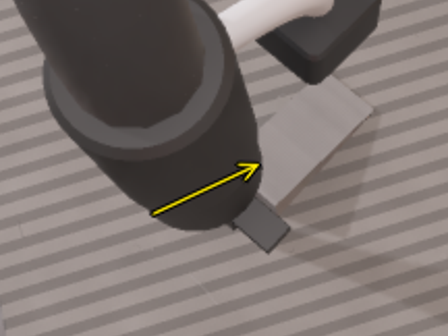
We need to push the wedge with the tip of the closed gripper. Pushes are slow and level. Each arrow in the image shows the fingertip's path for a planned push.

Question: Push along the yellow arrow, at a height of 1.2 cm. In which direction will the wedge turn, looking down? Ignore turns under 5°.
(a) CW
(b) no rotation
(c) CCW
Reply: b
